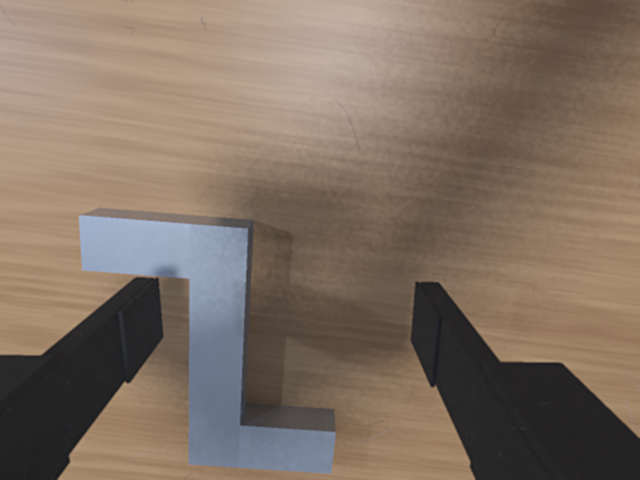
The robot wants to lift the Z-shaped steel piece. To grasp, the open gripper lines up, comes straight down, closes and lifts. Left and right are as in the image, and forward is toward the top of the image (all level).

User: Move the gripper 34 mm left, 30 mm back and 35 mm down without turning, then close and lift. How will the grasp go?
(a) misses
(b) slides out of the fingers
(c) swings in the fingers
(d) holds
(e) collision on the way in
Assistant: d
